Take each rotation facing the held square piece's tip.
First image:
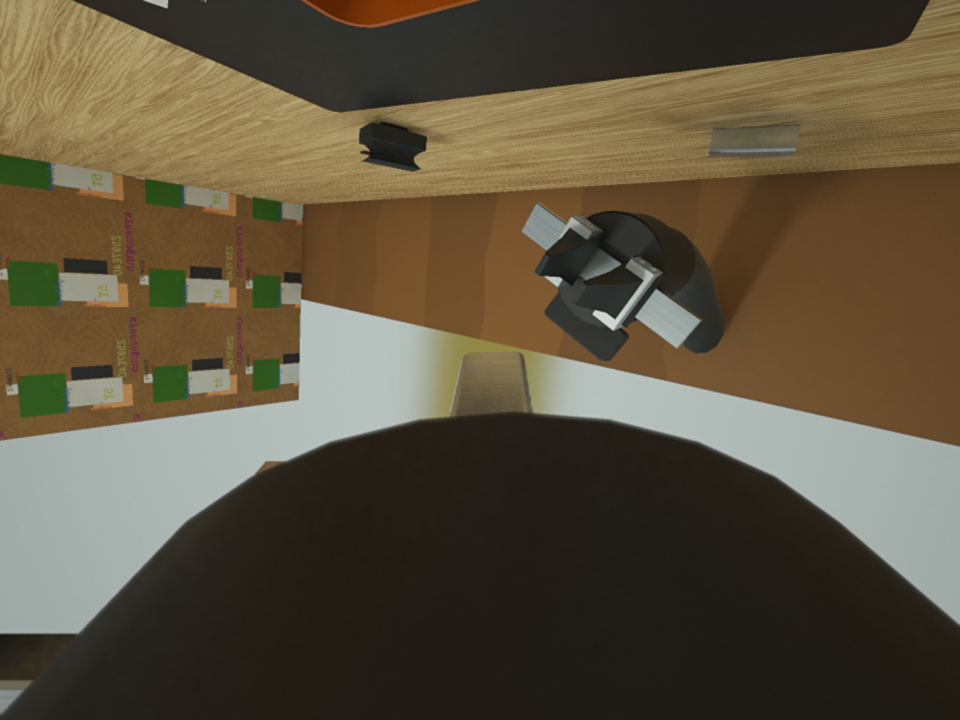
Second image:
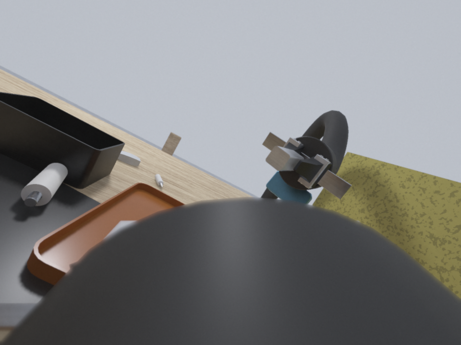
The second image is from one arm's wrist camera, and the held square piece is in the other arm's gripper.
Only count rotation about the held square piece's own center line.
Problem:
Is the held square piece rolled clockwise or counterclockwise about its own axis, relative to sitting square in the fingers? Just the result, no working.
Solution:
Clockwise
